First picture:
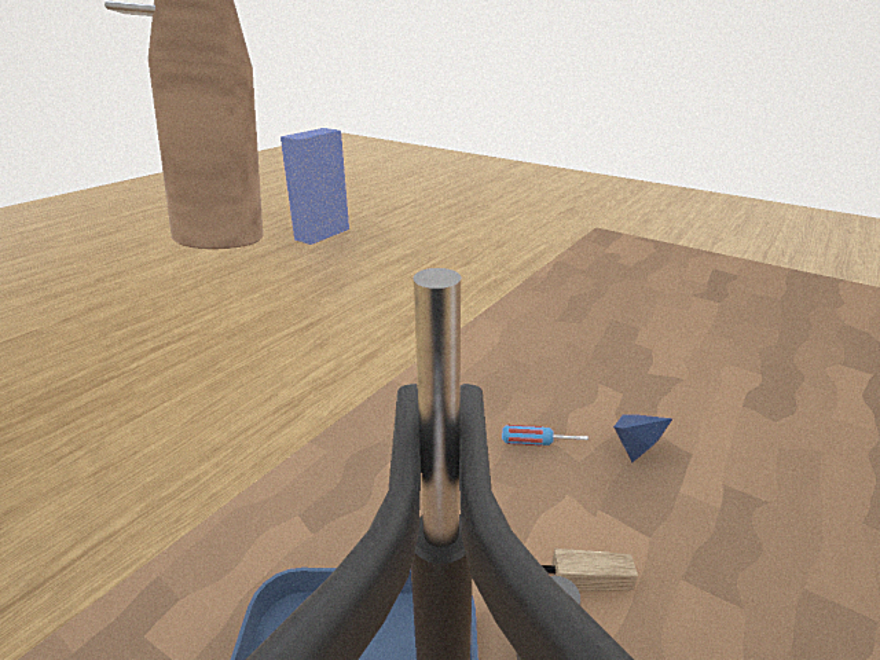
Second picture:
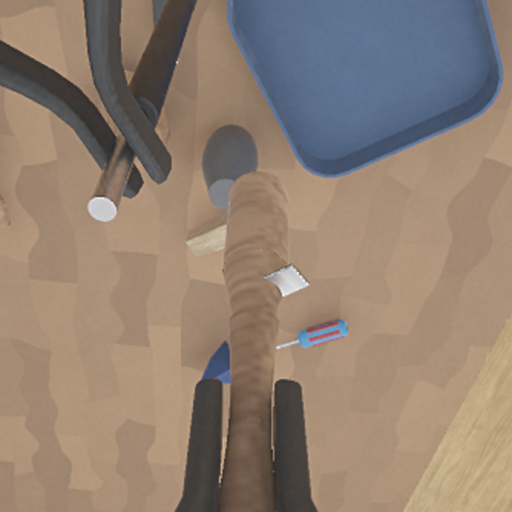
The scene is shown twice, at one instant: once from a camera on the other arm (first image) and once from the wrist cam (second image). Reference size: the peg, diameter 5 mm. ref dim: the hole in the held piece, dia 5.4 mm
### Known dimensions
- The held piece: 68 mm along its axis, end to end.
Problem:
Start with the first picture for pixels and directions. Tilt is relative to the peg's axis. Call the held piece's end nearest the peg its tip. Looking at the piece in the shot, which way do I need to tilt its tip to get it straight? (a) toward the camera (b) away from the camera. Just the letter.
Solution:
b
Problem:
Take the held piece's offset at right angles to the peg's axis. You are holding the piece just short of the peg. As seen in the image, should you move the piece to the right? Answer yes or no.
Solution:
Yes
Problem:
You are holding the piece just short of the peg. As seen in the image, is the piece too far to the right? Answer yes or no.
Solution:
No
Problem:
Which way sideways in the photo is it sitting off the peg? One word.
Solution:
left
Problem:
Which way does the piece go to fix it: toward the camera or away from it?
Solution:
Toward the camera, 16 mm.
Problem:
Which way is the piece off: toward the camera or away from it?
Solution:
Away from the camera, 16 mm.
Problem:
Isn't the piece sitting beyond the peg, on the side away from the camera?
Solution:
Yes
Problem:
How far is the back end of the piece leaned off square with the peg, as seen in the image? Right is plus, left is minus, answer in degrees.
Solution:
6°
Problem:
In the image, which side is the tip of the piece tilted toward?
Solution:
Left
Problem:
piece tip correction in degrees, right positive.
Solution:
6
